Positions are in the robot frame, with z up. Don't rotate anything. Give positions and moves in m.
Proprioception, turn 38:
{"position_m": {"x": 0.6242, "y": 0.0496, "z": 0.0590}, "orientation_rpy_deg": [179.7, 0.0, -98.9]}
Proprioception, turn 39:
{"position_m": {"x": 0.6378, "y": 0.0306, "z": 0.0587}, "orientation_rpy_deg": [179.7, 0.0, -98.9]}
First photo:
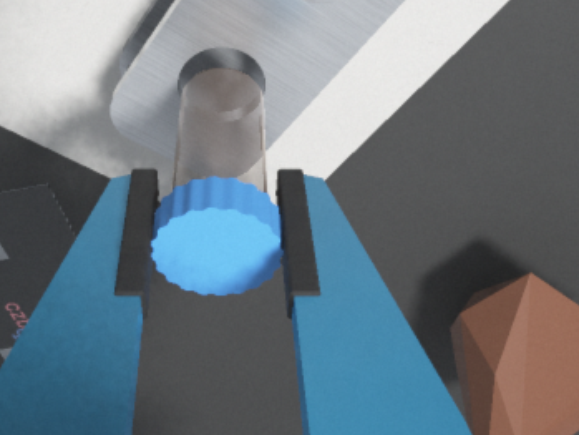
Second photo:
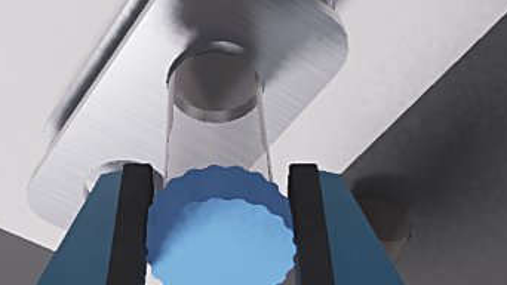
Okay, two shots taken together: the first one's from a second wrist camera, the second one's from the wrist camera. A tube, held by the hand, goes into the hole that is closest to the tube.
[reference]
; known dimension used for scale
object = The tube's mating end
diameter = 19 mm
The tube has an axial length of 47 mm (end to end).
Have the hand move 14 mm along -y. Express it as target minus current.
{"x": 0.0000, "y": -0.0140, "z": 0.0000}
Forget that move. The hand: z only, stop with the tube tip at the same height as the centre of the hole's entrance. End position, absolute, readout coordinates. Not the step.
{"x": 0.6378, "y": 0.0306, "z": 0.0550}
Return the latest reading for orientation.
[179.7, 0.0, -98.9]
